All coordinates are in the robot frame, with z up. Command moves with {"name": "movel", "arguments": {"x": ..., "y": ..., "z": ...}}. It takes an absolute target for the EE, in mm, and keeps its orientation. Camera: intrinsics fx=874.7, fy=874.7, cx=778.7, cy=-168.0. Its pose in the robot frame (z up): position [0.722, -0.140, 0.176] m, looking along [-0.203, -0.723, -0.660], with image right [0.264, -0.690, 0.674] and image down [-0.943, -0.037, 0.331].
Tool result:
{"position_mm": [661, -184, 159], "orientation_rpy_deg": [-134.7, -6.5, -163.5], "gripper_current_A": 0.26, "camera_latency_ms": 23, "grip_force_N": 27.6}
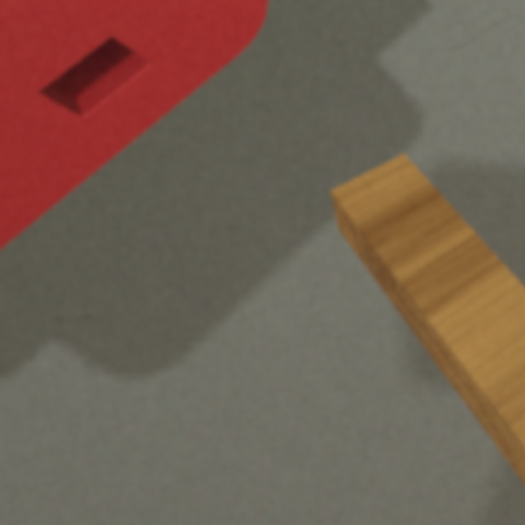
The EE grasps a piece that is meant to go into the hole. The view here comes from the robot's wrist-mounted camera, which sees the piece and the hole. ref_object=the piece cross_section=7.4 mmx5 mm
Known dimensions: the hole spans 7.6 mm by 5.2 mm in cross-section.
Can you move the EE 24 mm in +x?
{"name": "movel", "arguments": {"x": 685, "y": -184, "z": 159}}
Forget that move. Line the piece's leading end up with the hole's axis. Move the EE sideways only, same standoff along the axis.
{"name": "movel", "arguments": {"x": 664, "y": -164, "z": 159}}
